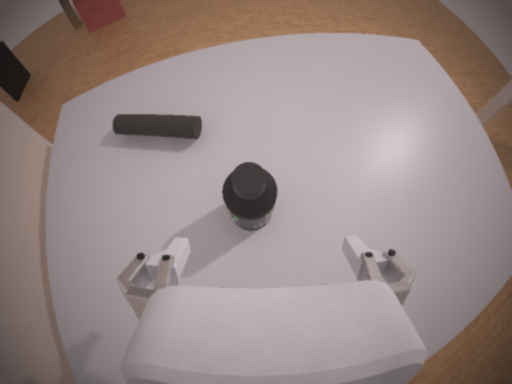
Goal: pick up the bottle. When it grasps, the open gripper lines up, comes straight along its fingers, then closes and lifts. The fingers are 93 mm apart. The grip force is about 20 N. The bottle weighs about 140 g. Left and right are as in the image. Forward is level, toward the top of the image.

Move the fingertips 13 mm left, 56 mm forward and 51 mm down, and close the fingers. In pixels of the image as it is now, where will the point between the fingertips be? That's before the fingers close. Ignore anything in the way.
(249, 185)

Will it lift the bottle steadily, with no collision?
Yes.
